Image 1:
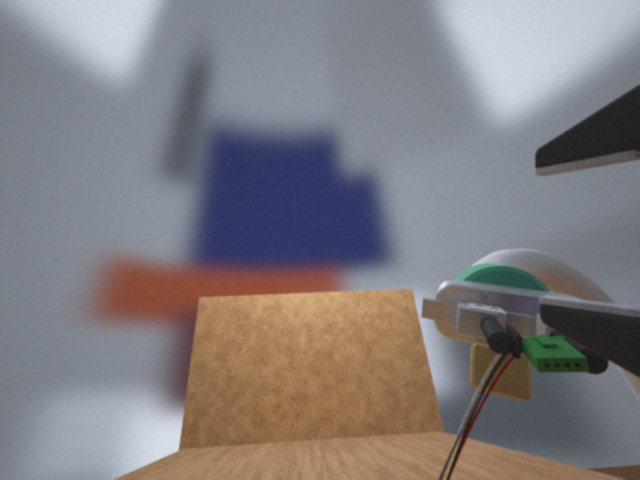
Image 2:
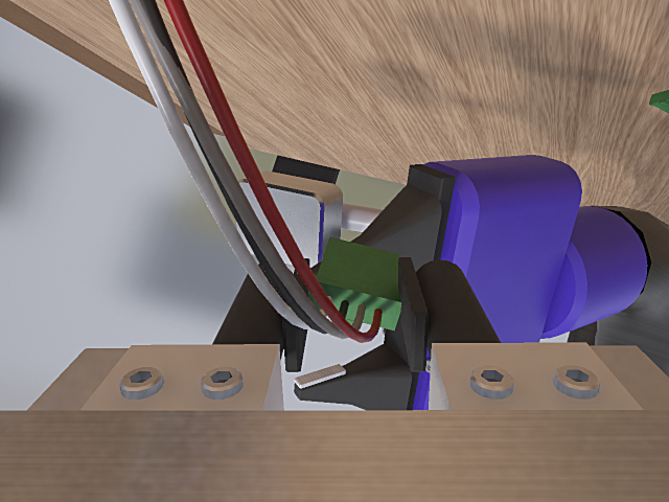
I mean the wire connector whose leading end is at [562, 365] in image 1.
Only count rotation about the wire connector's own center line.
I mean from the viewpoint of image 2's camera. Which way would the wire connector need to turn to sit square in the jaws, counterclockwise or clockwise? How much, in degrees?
13.9° counterclockwise
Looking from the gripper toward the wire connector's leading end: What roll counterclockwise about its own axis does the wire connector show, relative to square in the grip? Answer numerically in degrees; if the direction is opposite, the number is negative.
-13.9
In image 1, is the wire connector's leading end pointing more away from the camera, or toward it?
toward
